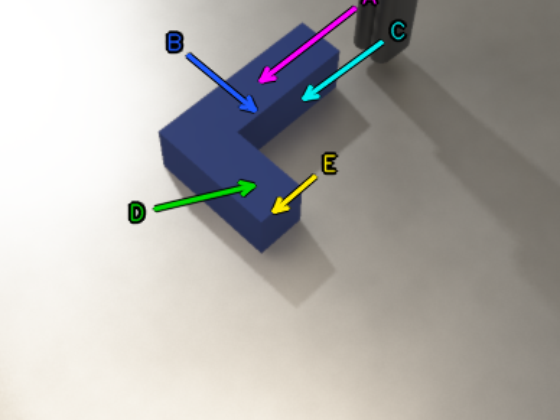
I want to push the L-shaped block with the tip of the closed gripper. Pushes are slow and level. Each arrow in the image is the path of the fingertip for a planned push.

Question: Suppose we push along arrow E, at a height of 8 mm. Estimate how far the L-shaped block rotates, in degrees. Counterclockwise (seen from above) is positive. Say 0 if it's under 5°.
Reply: -20
